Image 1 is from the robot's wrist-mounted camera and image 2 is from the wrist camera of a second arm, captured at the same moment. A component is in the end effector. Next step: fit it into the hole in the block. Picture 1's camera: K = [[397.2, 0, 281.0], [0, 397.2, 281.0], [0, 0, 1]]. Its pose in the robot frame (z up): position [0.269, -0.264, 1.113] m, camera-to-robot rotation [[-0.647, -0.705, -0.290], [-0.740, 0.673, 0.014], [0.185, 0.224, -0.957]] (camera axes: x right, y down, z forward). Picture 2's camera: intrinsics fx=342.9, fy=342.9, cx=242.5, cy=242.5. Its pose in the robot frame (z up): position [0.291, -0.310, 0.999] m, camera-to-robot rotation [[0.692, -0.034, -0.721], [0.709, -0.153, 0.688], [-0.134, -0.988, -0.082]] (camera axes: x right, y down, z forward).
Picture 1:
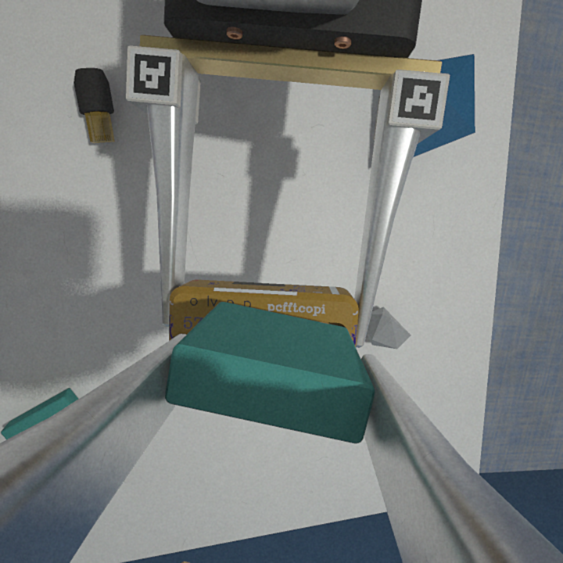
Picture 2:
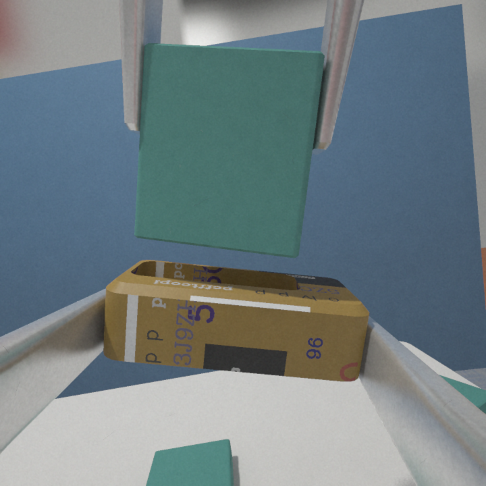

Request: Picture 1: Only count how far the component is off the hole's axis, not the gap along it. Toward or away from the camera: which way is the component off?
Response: Toward the camera
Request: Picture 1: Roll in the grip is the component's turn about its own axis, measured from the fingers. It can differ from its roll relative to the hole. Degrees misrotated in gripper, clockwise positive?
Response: +6°
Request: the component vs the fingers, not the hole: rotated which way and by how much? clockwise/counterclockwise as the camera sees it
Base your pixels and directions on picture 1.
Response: clockwise, 6°
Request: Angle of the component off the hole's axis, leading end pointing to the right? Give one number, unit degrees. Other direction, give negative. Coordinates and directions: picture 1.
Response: 0
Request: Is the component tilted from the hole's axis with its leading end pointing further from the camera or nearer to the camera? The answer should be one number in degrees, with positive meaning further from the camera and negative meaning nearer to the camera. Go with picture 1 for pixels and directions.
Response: 0
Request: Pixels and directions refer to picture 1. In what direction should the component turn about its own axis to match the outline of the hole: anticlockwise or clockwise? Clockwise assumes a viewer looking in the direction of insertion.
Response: anticlockwise
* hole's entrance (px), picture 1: (279, 344)
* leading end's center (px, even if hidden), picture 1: (279, 333)
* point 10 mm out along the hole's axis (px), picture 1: (278, 353)
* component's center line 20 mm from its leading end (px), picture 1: (276, 353)
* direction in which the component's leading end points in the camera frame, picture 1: [0.05, -0.14, 0.99]
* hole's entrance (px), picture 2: (217, 274)
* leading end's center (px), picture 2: (218, 244)
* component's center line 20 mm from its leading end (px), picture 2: (225, 170)
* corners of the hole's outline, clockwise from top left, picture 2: (126, 274), (145, 260), (292, 274), (302, 291)
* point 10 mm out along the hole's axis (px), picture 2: (220, 241)
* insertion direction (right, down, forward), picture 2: [-0.10, 0.98, 0.16]
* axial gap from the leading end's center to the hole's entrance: 10.3 mm
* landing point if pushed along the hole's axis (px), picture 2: (214, 280)
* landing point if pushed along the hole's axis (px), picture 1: (281, 325)
